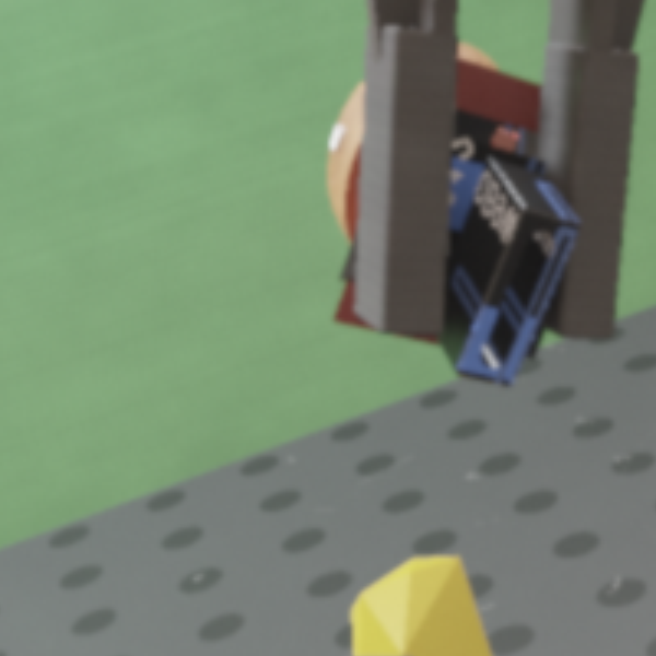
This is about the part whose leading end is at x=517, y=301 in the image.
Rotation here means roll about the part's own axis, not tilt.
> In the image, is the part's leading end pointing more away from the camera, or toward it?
toward
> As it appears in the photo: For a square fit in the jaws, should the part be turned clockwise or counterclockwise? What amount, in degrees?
counterclockwise, 12°
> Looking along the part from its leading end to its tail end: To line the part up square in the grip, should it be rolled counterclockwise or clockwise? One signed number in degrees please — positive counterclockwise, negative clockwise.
12
